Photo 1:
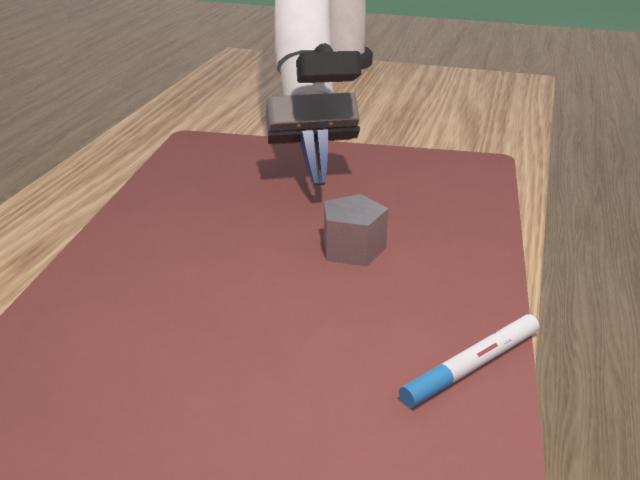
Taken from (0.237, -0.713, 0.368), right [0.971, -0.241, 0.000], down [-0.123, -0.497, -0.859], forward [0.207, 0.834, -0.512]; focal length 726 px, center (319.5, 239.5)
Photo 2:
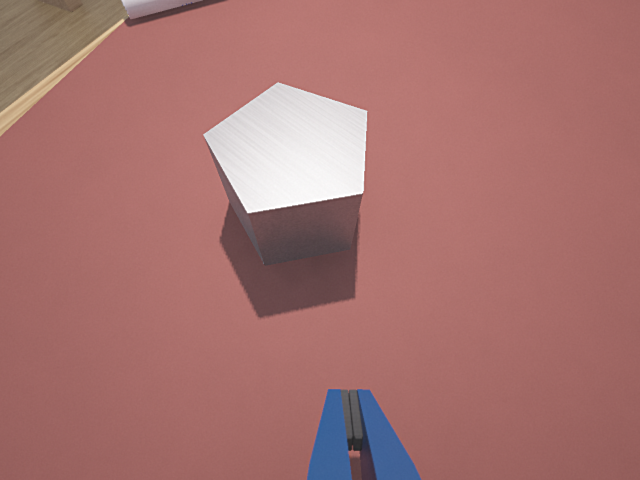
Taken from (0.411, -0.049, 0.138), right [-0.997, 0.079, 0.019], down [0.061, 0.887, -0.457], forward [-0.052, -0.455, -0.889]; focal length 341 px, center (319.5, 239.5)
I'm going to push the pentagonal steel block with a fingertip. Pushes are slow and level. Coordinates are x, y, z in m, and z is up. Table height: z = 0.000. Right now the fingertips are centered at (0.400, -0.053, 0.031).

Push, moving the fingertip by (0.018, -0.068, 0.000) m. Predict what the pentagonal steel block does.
It slides, and turns clockwise by about 15° (seen from above).

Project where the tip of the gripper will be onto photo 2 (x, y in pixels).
(279, 202)

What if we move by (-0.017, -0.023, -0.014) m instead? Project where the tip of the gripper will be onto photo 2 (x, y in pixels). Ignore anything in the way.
(383, 324)

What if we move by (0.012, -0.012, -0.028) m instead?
(304, 366)
